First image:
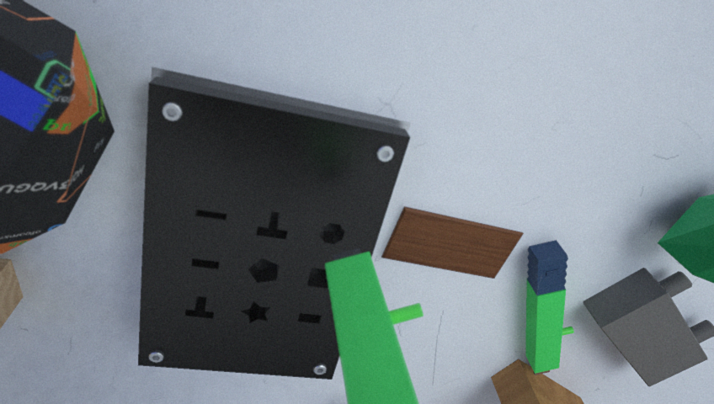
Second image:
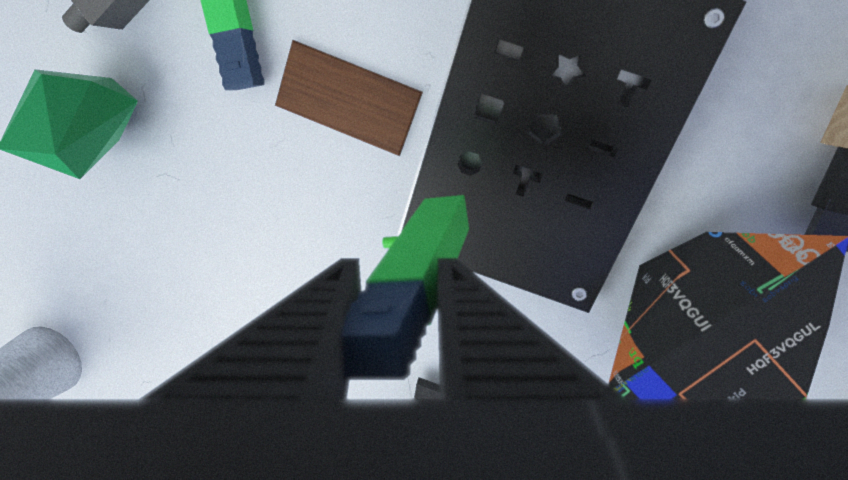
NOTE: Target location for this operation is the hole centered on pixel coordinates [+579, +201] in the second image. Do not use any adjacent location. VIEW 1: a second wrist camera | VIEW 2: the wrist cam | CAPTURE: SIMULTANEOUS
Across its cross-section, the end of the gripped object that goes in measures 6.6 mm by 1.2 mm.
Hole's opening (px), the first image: (211, 215)
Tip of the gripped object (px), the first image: (346, 253)
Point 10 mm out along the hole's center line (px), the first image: (204, 236)
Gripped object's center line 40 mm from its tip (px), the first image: (380, 392)
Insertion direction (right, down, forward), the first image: [-0.12, -0.48, 0.87]
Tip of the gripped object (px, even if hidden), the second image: (452, 204)
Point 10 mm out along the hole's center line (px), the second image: (582, 212)
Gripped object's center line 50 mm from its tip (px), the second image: (403, 292)
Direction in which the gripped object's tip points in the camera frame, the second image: [0.22, -0.38, 0.90]
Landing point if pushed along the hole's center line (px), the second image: (460, 184)
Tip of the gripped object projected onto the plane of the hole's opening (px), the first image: (339, 213)

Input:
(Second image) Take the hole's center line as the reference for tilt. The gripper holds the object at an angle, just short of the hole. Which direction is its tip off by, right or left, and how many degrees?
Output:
Right, 2 degrees

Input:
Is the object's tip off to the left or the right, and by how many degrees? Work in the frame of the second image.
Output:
The right, 2°

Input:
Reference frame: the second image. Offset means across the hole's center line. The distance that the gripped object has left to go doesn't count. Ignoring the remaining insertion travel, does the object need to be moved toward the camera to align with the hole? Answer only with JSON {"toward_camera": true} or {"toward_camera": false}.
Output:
{"toward_camera": false}

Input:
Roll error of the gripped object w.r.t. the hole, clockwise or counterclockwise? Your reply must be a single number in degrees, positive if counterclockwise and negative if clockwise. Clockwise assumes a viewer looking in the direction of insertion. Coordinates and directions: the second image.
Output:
26

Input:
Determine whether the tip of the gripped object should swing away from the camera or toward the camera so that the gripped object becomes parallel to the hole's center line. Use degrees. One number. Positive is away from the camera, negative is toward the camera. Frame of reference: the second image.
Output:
1

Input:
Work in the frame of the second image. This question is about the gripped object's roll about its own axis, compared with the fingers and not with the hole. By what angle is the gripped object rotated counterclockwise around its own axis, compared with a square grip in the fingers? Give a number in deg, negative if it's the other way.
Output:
9
